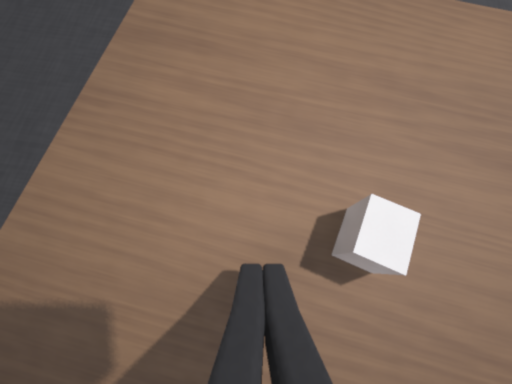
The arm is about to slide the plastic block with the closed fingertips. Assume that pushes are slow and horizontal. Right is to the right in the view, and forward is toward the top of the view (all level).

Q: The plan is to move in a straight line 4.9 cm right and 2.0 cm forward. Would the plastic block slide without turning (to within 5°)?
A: No.

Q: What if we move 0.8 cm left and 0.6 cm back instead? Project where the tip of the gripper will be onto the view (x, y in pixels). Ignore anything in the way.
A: (243, 295)
